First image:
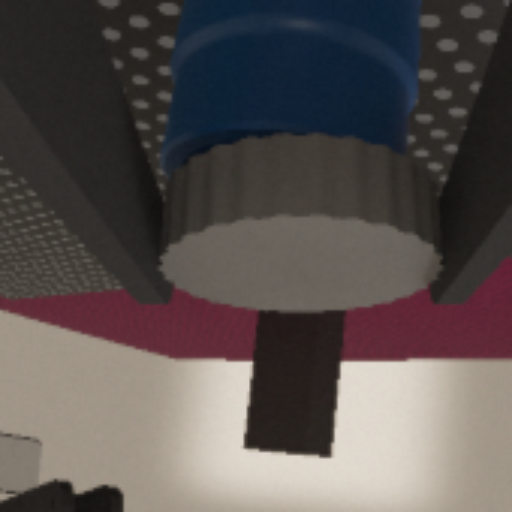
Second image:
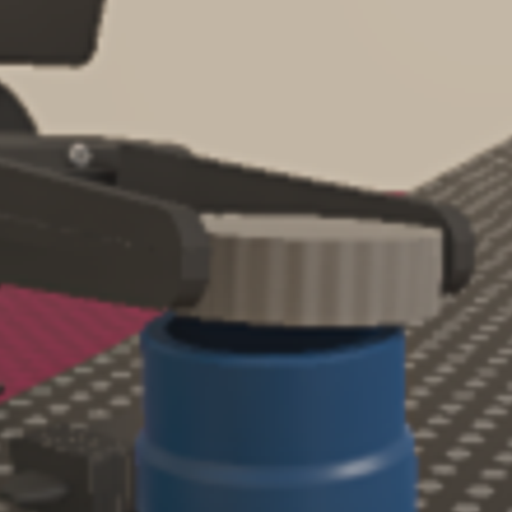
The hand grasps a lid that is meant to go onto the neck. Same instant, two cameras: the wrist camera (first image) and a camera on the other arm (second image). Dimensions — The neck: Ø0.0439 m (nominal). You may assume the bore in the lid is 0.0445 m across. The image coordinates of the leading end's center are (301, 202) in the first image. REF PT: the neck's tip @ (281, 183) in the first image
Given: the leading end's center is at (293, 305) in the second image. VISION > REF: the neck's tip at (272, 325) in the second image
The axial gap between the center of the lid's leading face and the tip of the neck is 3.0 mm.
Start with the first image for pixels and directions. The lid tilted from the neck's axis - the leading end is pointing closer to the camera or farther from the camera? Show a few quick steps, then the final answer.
Leading end at (301, 202)
10 mm back along its center line: (301, 255)
If it were straight, that would be at (295, 256)
The difference has a component of 1.2 px closer to the camera
At about 1.69 px/mm, that's 1.2 / 1.69 = 0.7 mm
Its rear end leans asin(0.7 / 10) = 4° that way, so its leading end points farther from the camera
Answer: farther
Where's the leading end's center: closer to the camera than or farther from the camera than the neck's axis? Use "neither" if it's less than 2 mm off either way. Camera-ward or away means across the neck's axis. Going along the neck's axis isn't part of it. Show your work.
The first image: leading end at (301, 202), neck at (281, 183)
The second image: leading end at (293, 305), neck at (272, 325)
Let g be the gap along the axis, d the offset away from the first image's camera, and s the offset to the right in the first image
s ≈ 3.9 mm
In the first image it looks 2.9 mm out along the axis: 0.92 g + 0.38 d - 0.01 s = 2.9
In the second image it looks 3.3 mm out along the axis: 0.97 g - 0.21 d + 0.12 s = 3.3
Solving: g = 3.0 mm, d = 0.4 mm
Answer: neither
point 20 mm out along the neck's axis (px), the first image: (268, 292)
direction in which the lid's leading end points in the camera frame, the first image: [0.00, -0.96, 0.29]
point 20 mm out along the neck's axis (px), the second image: (270, 207)
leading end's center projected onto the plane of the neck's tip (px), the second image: (294, 323)
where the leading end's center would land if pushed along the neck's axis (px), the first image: (302, 187)
